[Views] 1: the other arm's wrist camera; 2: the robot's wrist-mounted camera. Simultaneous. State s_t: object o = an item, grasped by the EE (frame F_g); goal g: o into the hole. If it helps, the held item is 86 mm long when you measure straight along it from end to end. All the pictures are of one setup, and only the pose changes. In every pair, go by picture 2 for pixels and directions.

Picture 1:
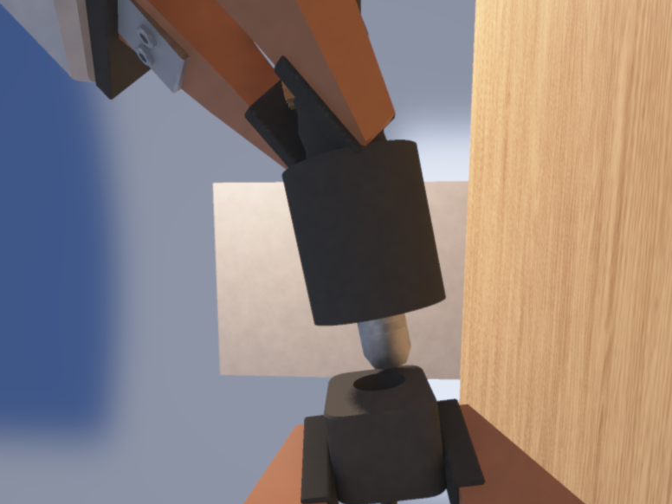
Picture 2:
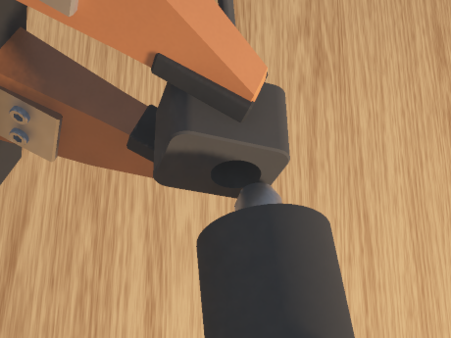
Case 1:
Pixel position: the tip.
[256, 192]

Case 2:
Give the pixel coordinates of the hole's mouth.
[235, 174]

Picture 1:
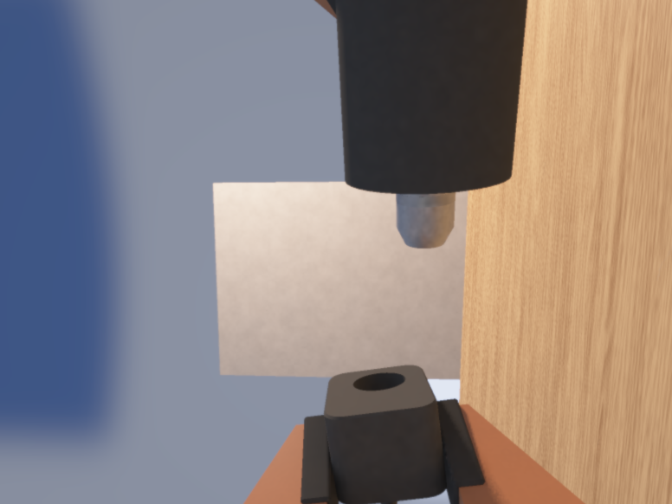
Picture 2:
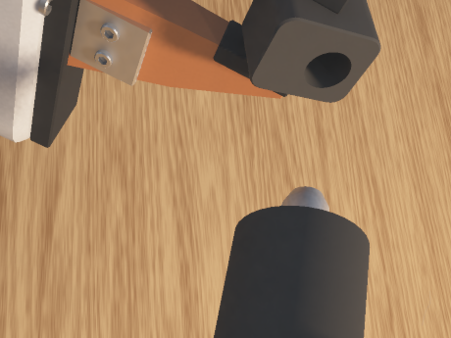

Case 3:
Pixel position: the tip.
[306, 196]

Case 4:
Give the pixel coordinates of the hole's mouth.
[327, 70]

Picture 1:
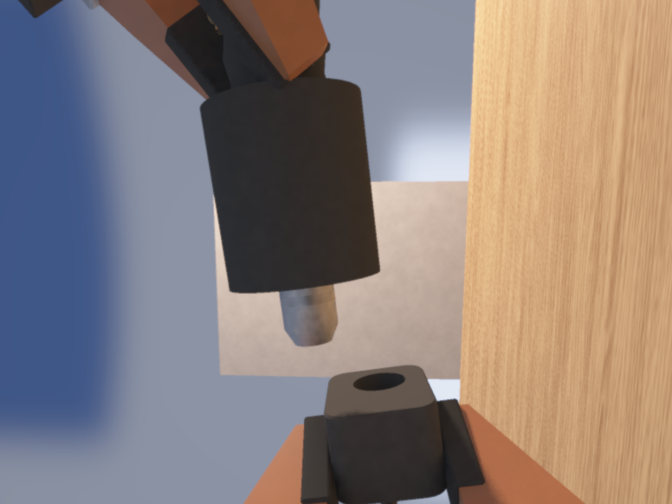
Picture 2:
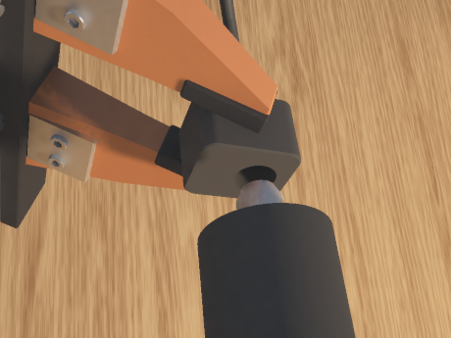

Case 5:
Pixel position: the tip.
[258, 189]

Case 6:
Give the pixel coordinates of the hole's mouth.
[254, 178]
